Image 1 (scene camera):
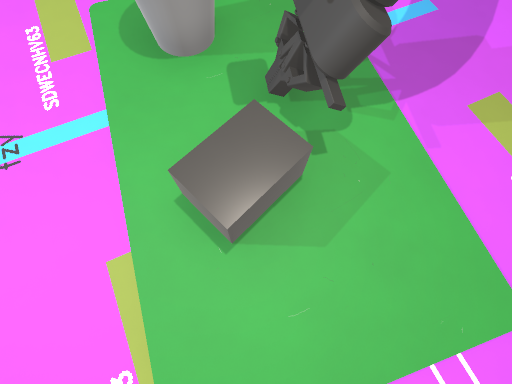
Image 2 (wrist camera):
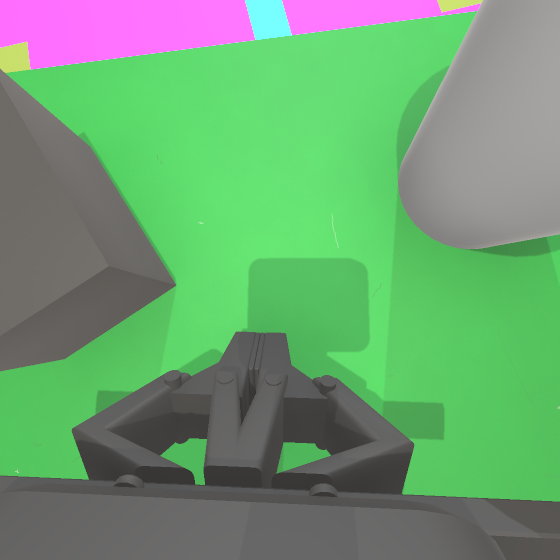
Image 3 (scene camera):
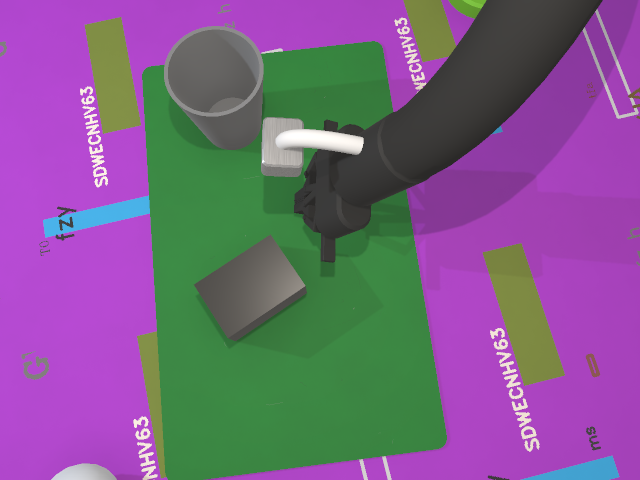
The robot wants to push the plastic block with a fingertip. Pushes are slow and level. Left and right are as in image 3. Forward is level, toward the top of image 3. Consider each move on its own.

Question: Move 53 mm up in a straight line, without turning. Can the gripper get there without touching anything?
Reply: Yes

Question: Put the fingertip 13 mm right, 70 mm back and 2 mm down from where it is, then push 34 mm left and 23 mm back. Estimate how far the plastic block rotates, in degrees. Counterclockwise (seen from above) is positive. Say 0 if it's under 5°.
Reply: -23

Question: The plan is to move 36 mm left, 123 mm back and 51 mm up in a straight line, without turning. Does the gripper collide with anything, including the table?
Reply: Yes.

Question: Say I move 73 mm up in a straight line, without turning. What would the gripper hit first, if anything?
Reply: Nothing

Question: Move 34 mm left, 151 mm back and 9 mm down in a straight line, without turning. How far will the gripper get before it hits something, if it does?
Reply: About 46 mm
